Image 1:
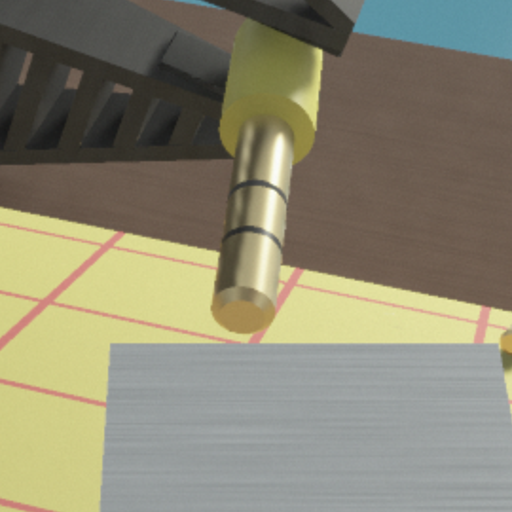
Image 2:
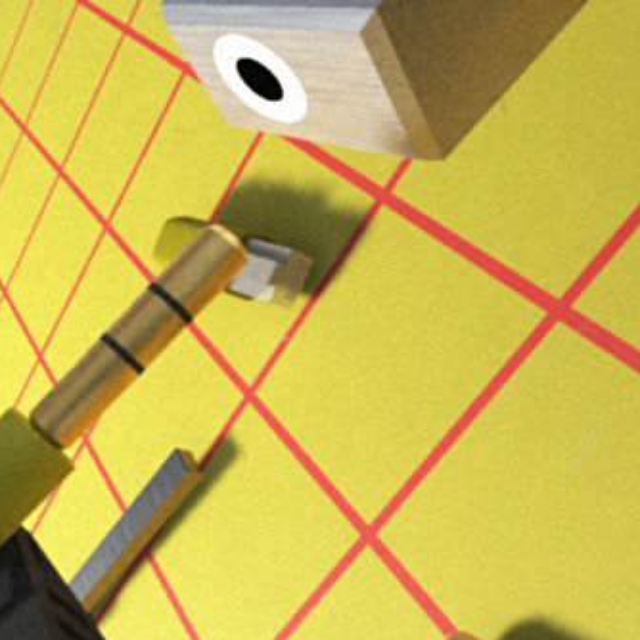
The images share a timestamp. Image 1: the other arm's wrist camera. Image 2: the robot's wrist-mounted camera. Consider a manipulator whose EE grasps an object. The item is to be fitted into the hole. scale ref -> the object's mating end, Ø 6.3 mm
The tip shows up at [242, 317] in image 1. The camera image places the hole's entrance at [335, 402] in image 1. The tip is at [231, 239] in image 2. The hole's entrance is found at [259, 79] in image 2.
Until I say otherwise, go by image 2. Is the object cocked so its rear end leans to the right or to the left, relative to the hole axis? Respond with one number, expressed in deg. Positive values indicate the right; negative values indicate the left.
-2

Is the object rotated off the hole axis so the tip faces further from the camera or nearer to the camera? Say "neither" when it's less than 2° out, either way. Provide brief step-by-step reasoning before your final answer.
If it were straight, the object would be seen about 72° from end-on
It's seen about 79° from end-on
Its rear end leans 79 - 72 = 7° further from the camera, so its tip points nearer to the camera
Answer: nearer

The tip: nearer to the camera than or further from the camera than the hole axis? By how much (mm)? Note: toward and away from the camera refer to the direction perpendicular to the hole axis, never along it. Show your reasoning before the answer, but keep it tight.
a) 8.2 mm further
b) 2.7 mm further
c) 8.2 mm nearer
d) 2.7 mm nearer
Image 2: tip at [231, 239], hole at [259, 79]
Image 1: tip at [242, 317], hole at [335, 402]
Let g be the gap along the axis, d the offset away from image 2's camera, and s the offset to the right in image 2
s ≈ 9.3 mm
In image 2 it looks 13.2 mm out along the axis: 0.91 g + 0.42 d - 0.02 s = 13.2
In image 1 it looks 8.7 mm out along the axis: 0.75 g - 0.45 d - 0.48 s = 8.7
Solving: g = 15.9 mm, d = -2.7 mm
Answer: d
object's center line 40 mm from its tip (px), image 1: [273, 80]
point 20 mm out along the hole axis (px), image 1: [323, 245]
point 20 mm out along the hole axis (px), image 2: [138, 218]
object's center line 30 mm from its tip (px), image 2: [43, 436]
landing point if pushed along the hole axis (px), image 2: [332, 125]
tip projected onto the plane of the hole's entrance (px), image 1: [244, 445]
